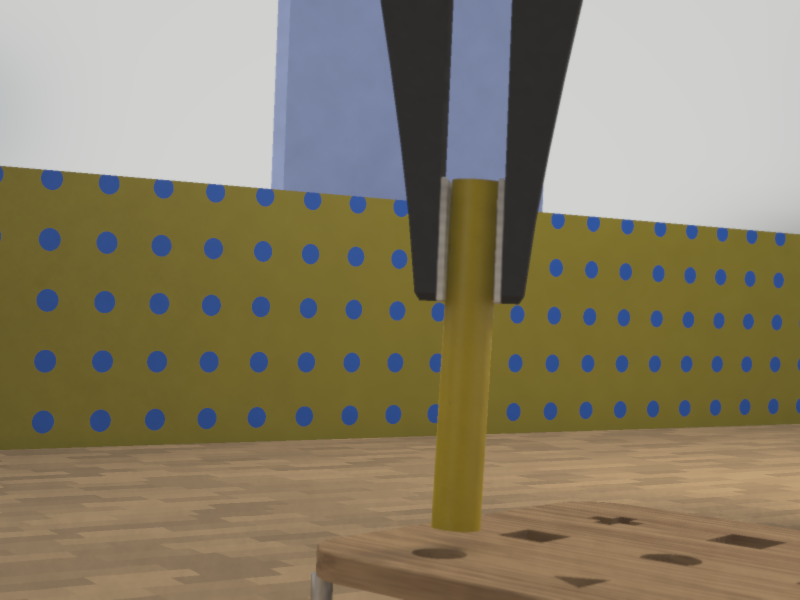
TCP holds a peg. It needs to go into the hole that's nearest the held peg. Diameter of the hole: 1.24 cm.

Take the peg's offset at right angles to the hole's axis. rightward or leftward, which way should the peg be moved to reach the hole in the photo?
leftward

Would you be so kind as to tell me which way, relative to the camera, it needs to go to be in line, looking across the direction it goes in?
Toward the camera
